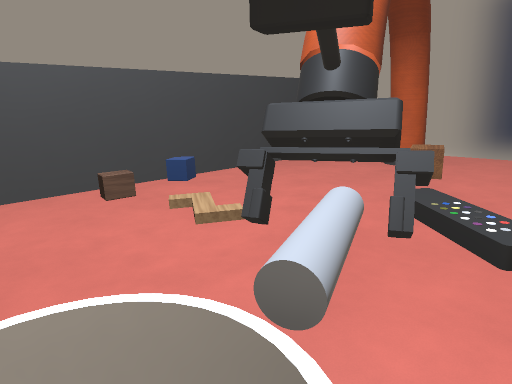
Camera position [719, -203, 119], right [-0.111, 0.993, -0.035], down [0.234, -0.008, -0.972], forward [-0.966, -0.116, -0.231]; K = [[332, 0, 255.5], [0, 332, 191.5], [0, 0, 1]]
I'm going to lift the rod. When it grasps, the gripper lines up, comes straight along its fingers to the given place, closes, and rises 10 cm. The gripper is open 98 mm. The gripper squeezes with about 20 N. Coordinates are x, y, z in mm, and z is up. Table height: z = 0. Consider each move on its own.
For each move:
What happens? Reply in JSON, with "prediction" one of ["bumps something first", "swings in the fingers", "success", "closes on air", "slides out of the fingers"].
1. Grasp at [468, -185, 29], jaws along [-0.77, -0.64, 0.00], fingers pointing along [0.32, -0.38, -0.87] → {"prediction": "slides out of the fingers"}
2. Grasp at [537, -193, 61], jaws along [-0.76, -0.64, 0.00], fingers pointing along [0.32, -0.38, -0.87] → {"prediction": "closes on air"}
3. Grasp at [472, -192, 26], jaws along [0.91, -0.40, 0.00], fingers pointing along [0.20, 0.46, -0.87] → {"prediction": "bumps something first"}
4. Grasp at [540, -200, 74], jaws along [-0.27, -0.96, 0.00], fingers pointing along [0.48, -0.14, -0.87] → {"prediction": "closes on air"}
